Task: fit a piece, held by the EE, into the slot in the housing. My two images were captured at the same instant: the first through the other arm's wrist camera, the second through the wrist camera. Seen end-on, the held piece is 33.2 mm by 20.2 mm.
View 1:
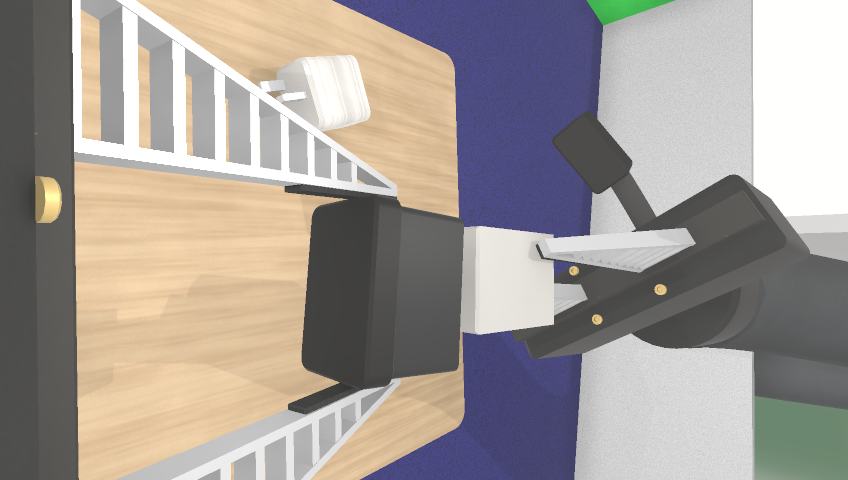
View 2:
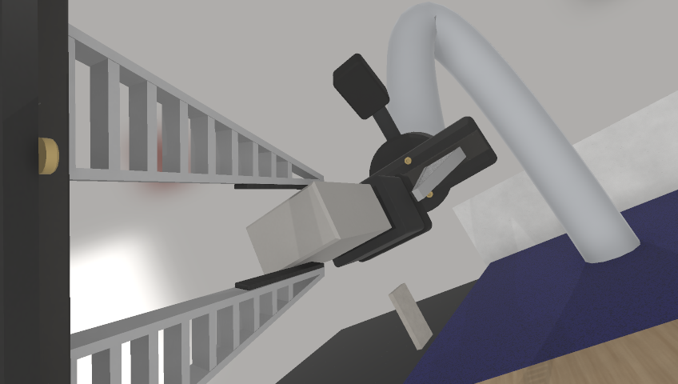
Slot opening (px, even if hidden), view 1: [426, 291]
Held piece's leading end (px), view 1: [453, 278]
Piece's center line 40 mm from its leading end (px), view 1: [525, 278]
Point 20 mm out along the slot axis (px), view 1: [471, 293]
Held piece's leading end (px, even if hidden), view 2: [350, 223]
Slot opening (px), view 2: [356, 223]
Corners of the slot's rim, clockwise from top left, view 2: [321, 218], [375, 185], [396, 228], [338, 258]
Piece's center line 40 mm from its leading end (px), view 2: [295, 232]
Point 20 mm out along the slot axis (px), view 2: [332, 226]
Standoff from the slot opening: 12.5 mm
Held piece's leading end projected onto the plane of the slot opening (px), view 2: [364, 221]
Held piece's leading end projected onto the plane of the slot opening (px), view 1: [424, 276]
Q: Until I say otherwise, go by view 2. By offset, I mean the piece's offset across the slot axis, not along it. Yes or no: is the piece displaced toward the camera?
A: Yes
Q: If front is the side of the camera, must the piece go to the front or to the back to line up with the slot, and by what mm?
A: To the back, 4.5 mm.
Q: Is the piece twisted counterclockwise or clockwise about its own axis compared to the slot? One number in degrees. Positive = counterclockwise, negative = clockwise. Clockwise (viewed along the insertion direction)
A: 0.7
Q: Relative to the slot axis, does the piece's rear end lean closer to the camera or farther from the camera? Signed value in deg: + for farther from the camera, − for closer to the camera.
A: -3.2
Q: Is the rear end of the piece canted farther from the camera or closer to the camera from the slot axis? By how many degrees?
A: Closer, 3.2 degrees
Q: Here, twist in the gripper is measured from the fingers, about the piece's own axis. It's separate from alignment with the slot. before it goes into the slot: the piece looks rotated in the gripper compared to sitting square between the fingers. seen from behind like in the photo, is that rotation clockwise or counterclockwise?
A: counterclockwise
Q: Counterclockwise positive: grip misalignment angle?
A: +28.6°
